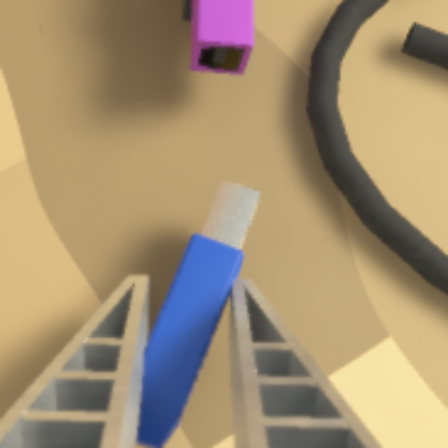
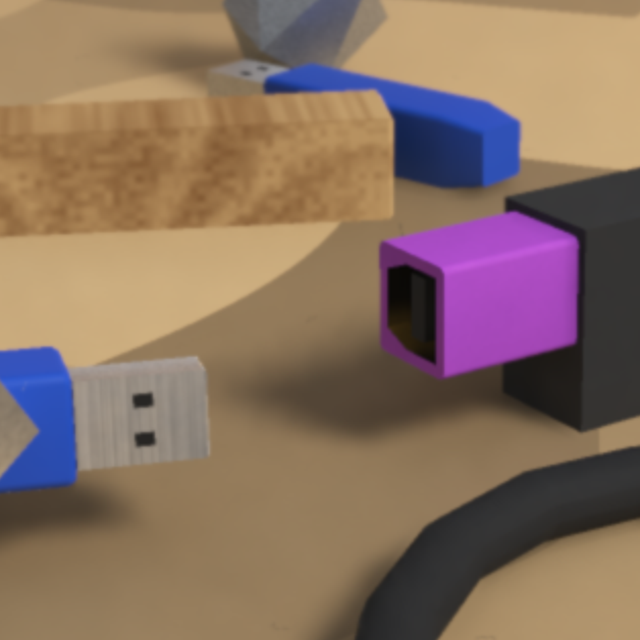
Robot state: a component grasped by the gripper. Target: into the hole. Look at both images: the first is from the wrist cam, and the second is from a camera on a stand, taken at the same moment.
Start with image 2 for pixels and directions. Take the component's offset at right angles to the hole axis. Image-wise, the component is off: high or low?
Low
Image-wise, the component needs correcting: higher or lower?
Higher
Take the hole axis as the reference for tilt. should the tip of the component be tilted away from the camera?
yes
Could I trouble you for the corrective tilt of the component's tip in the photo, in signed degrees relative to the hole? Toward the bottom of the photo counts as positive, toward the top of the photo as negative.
-8.4°
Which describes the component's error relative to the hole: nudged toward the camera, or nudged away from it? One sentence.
It's nudged toward the camera.
